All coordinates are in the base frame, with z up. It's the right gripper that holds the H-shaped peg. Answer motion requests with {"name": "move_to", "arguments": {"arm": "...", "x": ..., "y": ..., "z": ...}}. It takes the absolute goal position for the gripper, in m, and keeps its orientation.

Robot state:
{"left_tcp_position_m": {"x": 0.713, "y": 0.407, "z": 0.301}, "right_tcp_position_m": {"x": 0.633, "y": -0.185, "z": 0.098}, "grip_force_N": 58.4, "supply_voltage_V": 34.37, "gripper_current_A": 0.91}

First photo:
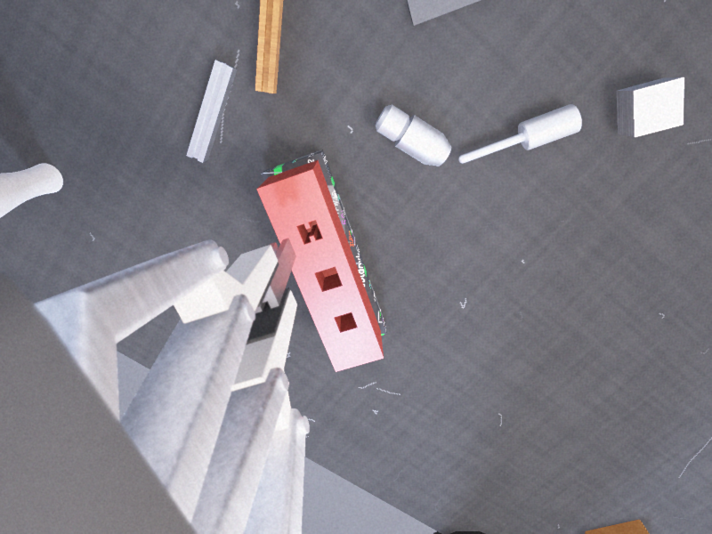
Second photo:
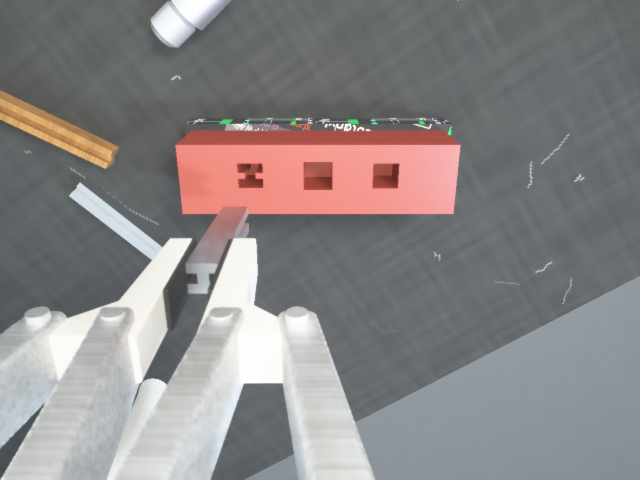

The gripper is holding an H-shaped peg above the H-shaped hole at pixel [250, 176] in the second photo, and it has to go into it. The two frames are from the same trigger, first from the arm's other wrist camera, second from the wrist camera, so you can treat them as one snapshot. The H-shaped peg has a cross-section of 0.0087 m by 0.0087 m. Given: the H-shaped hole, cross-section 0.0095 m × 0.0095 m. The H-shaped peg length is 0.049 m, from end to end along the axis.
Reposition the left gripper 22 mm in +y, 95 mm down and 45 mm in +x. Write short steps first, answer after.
Now at {"x": 0.713, "y": 0.407, "z": 0.301}
Move by {"x": 0.045, "y": 0.022, "z": -0.095}
x: 0.713 + 0.045 = 0.758
y: 0.407 + 0.022 = 0.429
z: 0.301 - 0.095 = 0.206
=> {"name": "move_to", "arguments": {"arm": "left", "x": 0.758, "y": 0.429, "z": 0.206}}
